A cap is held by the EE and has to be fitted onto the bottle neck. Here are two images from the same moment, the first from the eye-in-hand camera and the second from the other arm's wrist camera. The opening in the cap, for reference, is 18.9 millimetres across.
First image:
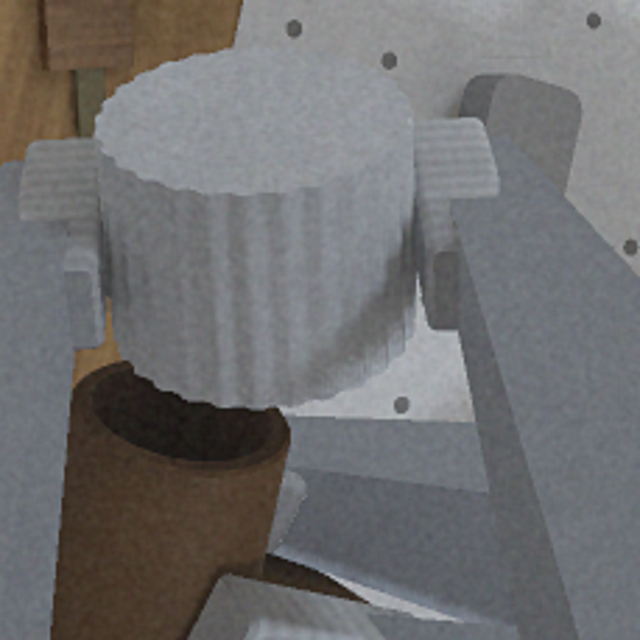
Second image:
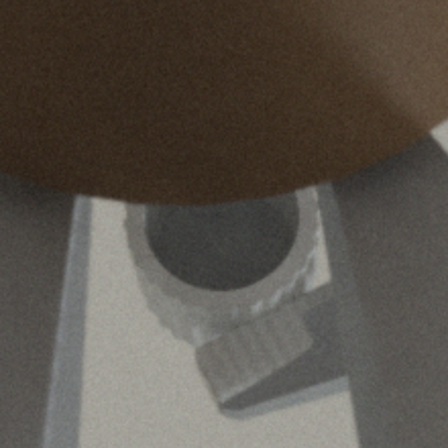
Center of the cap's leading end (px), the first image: (264, 316)
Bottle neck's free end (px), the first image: (182, 411)
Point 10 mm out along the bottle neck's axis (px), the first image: (205, 297)
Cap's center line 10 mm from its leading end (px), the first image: (257, 205)
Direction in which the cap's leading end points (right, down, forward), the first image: [0.06, 0.92, 0.40]
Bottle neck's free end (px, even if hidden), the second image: (200, 137)
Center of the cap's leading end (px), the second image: (221, 214)
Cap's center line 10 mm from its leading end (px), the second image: (224, 243)
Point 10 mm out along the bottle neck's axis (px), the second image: (203, 190)
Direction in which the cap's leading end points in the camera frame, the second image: [-0.07, -0.52, -0.85]
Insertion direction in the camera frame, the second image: [-0.05, -0.74, -0.67]
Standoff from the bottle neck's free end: 0.92 cm
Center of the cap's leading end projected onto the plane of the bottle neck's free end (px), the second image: (219, 165)
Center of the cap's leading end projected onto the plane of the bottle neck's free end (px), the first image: (241, 421)
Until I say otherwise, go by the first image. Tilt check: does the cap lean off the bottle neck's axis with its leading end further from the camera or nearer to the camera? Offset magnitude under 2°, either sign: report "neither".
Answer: Further
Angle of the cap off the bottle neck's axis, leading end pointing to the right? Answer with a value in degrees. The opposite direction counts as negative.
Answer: 12.9
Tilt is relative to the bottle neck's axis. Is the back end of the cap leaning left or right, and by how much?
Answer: Left, 12.9°
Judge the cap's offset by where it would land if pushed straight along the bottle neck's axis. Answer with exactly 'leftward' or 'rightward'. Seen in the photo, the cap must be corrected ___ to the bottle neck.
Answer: leftward
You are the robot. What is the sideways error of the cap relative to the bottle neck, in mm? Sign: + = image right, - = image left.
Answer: +4.8 mm
